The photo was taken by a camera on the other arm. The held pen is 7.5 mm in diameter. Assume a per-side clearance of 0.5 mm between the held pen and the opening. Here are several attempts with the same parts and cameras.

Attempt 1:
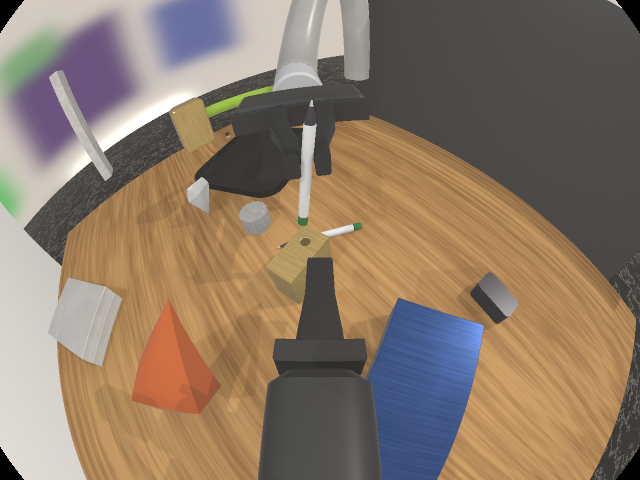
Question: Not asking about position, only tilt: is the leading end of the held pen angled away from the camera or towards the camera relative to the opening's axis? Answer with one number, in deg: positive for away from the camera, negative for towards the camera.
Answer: -2.5
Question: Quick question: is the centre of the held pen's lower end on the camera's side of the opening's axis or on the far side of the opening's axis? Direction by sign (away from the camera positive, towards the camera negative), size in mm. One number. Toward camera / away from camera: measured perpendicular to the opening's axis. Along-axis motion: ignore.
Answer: -1
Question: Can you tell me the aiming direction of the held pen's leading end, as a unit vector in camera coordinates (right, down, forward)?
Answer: [-0.09, 0.67, 0.74]

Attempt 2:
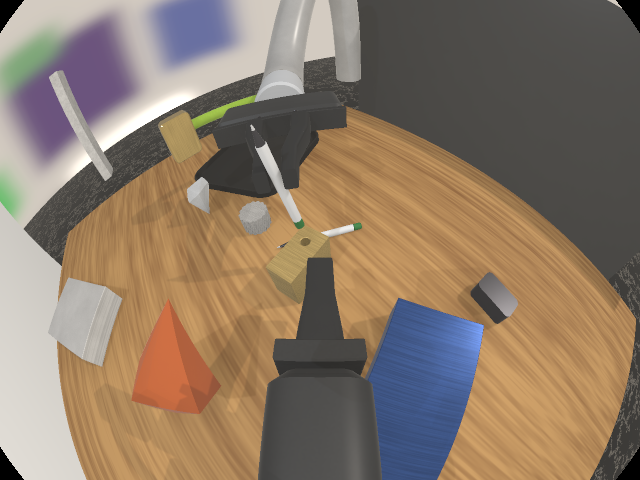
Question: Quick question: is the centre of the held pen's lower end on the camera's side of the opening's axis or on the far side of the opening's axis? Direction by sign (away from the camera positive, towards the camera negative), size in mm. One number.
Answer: +5
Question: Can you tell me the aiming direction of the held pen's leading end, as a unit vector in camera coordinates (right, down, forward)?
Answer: [0.24, 0.57, 0.79]

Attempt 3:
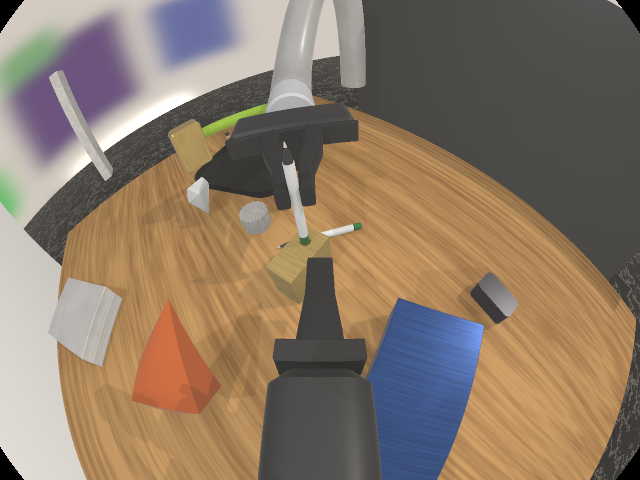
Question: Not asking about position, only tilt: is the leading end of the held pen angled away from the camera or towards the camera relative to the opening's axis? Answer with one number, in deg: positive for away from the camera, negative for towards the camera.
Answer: 0.0
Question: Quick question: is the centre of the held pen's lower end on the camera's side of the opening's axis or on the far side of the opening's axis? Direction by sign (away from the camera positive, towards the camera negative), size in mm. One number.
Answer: 0
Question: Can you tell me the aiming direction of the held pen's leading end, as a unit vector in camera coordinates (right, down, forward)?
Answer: [0.08, 0.61, 0.79]

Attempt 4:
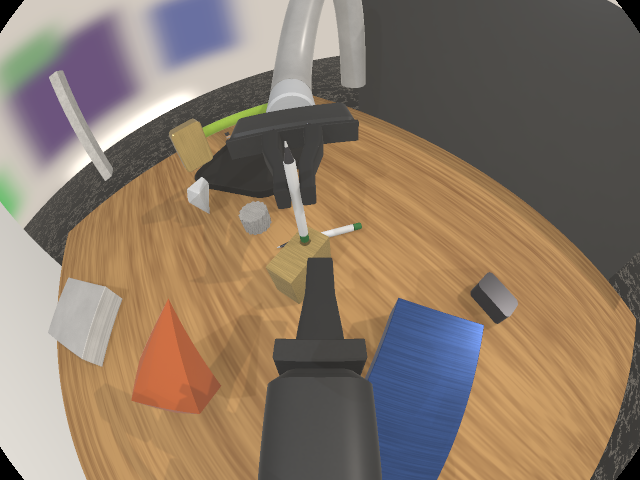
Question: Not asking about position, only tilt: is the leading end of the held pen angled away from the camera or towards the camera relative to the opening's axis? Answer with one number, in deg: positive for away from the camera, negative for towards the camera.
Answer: +0.4
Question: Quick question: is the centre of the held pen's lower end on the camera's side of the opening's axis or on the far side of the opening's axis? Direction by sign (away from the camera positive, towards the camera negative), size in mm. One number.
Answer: +1
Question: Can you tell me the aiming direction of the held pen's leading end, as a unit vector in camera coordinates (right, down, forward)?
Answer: [0.08, 0.60, 0.79]

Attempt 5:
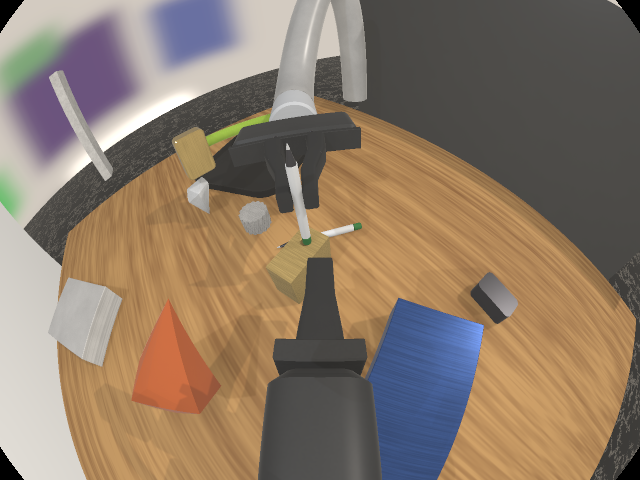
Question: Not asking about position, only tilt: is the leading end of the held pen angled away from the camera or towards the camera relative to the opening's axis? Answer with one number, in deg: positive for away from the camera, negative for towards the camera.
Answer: +1.3
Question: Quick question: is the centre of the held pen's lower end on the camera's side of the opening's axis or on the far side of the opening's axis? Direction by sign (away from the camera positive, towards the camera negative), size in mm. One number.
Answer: -2
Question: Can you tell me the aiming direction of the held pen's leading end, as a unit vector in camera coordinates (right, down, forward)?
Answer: [0.08, 0.59, 0.80]

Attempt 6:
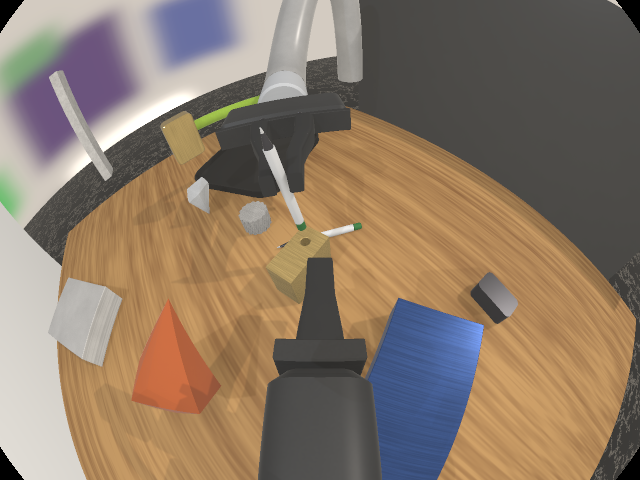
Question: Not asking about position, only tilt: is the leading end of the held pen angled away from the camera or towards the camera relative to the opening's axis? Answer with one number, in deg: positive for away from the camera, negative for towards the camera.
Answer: +1.5
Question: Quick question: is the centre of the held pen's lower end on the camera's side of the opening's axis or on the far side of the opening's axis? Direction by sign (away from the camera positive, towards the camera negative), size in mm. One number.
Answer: +5
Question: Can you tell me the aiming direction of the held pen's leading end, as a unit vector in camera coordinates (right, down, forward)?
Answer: [0.20, 0.56, 0.81]

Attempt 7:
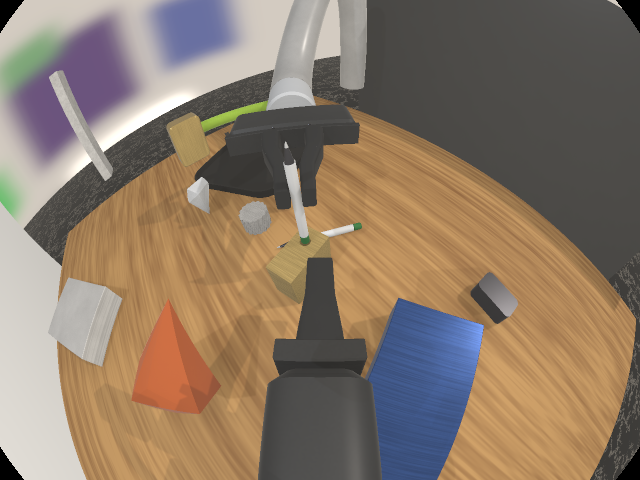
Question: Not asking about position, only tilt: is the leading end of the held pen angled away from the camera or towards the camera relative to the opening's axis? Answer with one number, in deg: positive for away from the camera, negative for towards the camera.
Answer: +0.2
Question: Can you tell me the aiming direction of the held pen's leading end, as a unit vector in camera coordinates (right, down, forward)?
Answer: [0.08, 0.60, 0.79]

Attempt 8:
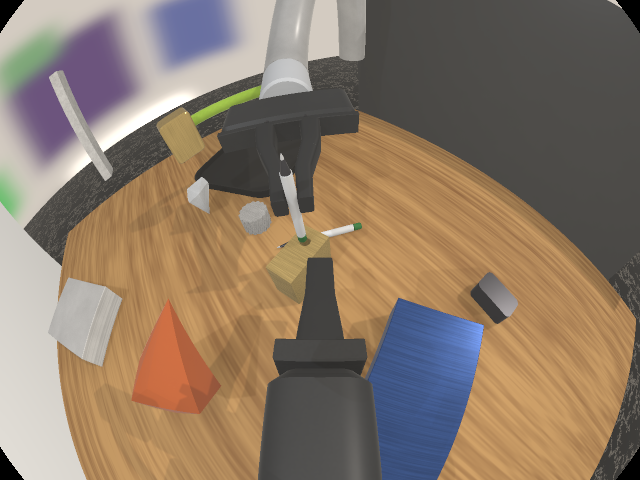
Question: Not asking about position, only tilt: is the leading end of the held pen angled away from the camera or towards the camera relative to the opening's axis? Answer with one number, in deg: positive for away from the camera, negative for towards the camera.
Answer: +8.9
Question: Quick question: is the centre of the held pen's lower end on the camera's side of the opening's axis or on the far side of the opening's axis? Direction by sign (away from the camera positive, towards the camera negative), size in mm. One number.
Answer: +2
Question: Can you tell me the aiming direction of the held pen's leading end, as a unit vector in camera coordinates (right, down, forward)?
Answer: [0.06, 0.48, 0.88]
